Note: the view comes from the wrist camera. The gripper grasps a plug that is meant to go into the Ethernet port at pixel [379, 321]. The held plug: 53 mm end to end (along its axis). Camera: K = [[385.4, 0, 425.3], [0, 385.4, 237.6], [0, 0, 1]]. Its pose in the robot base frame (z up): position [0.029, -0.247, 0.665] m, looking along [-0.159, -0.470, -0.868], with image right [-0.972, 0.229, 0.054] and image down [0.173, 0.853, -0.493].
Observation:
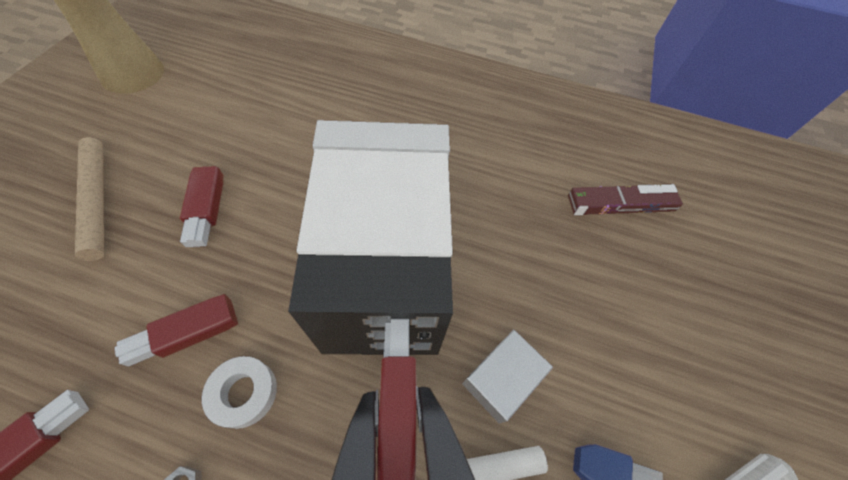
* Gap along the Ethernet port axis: 1 mm
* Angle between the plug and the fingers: 32°
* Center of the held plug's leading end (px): (400, 324)
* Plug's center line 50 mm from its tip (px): (396, 475)

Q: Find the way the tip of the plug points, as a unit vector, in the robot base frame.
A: [-0.22, -0.97, -0.10]
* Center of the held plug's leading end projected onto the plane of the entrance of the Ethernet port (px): (400, 323)

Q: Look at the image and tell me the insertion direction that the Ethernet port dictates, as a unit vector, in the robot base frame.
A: [-0.22, -0.98, 0.00]
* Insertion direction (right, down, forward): [-0.01, -0.87, 0.49]
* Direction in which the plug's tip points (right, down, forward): [-0.02, -0.81, 0.58]

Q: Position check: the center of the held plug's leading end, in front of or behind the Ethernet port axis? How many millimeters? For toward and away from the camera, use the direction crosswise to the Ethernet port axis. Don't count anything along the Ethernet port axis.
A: Behind, 1 mm

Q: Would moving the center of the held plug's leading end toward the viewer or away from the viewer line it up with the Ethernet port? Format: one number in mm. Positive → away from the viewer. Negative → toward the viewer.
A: -1

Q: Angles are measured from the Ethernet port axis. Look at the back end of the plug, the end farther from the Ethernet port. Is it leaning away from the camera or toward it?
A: Toward it

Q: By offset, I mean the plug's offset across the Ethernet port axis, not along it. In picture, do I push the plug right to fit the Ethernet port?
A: No

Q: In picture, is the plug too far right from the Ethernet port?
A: Yes
